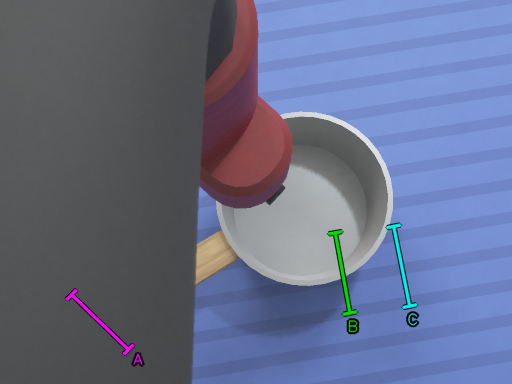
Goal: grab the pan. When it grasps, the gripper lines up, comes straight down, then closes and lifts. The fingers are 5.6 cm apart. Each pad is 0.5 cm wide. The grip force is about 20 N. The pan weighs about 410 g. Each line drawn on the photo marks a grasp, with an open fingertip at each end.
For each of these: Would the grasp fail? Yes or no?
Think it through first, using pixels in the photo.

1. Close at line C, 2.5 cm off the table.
Open fingertips: (393, 226) and (409, 306)
Way in: a finger hits the pan at (392, 209).
Answer: Yes
